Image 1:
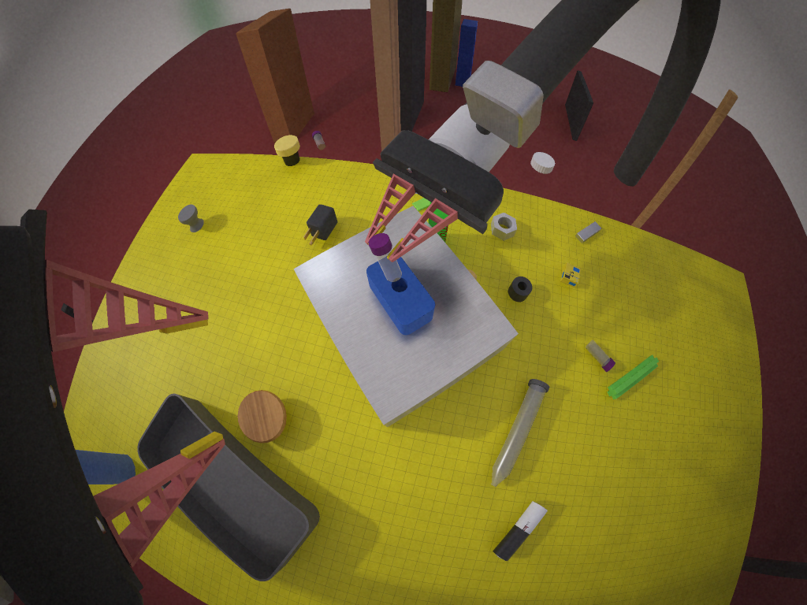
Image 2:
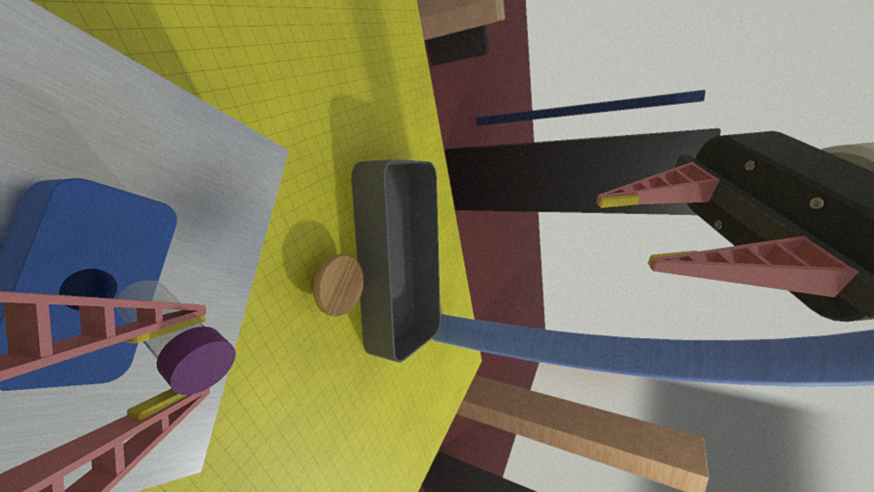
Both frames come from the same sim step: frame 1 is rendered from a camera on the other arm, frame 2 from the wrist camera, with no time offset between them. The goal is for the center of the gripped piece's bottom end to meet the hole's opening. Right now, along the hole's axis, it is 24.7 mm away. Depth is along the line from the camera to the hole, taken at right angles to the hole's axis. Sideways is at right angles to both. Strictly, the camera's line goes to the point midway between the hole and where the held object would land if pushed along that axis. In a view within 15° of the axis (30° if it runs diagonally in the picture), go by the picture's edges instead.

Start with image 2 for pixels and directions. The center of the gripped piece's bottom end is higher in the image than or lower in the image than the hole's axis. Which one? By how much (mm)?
Higher, 2.8 mm

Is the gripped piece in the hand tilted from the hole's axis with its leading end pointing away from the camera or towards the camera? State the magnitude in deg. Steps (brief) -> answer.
Leading end at (141, 297)
30 mm back along its center line: (184, 344)
If it were straight, that would be at (187, 311)
The difference has a component of 17.4 px away from the camera
At about 3.41 px/mm, that's 17.4 / 3.41 = 5.1 mm
Its rear end leans asin(5.1 / 30) = 10° that way, so its leading end points towards the camera
Answer: Towards, 10°

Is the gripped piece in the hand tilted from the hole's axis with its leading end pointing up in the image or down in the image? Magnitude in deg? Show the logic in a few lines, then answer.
Leading end at (141, 297)
30 mm back along its center line: (184, 344)
If it were straight, that would be at (187, 311)
The difference has a component of 33.7 px down in the image
At about 3.78 px/mm, that's 33.7 / 3.78 = 8.9 mm
Its rear end leans asin(8.9 / 30) = 17° that way, so its leading end points up in the image
Answer: Up, 17°

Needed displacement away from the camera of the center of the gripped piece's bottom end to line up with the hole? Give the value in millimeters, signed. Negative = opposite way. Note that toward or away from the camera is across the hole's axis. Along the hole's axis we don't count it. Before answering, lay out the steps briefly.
Image 2: leading end at (141, 297), hole at (89, 289)
Image 1: leading end at (394, 276), hole at (399, 284)
Let g be the gap along the axis, d the offset away from image 2's camera, and s the offset downward in image 2
s ≈ -2.8 mm
In image 2 it looks 12.4 mm out along the axis: 0.31 g + 0.95 d + 0.02 s = 12.4
In image 1 it looks 7.5 mm out along the axis: 0.45 g - 0.24 d + 0.86 s = 7.5
Solving: g = 24.7 mm, d = 5.0 mm
Answer: -5.0
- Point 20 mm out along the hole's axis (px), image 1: (399, 274)
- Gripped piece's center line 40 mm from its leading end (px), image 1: (379, 242)
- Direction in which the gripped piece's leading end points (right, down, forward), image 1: [0.27, 0.60, 0.76]
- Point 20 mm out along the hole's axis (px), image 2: (113, 297)
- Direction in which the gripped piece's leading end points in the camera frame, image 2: [-0.80, -0.41, 0.44]
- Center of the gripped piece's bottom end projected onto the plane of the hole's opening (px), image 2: (111, 288)
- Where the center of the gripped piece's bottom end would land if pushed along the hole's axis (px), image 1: (395, 288)
